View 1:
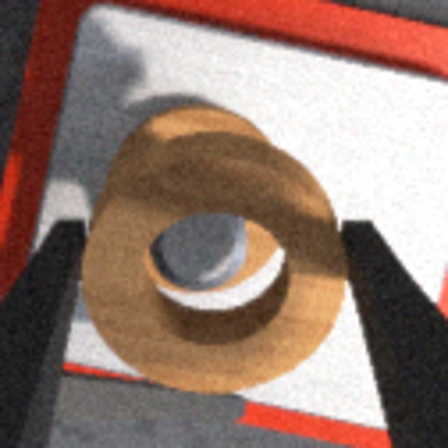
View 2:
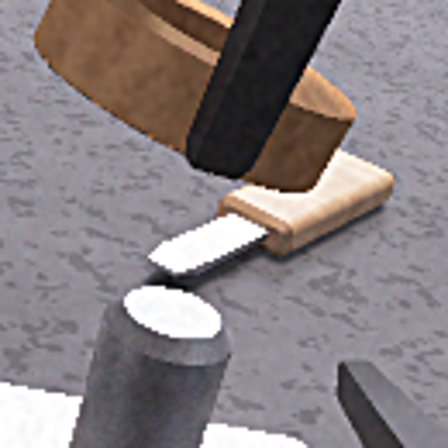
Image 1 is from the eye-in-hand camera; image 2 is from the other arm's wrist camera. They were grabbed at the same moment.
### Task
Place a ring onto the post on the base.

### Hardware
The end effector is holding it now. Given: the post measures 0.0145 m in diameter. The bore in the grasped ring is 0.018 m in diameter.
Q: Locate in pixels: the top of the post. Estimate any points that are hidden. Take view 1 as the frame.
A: (198,246)
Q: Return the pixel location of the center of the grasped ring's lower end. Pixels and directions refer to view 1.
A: (213,247)
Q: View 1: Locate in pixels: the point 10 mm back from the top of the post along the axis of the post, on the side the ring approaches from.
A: (198,262)
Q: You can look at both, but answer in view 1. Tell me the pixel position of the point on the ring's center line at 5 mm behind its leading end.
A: (213,266)
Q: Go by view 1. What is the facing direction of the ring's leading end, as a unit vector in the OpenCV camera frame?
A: [0.00, -0.38, 0.92]
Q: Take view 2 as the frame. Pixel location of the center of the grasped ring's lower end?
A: (175,108)
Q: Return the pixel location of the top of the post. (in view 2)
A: (173,312)
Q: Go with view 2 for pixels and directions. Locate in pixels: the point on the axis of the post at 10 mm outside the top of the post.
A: (197,228)
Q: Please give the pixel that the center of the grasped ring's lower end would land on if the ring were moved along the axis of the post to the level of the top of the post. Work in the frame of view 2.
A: (125,299)
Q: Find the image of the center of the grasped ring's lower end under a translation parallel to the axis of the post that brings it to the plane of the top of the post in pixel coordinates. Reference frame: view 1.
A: (210,212)
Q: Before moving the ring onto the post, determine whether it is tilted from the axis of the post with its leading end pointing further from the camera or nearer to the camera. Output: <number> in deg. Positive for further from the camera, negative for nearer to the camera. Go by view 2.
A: -6
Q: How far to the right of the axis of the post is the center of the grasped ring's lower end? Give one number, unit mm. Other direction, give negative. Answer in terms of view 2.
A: -5.3
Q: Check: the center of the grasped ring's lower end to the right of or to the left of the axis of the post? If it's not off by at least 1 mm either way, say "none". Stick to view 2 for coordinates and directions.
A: left
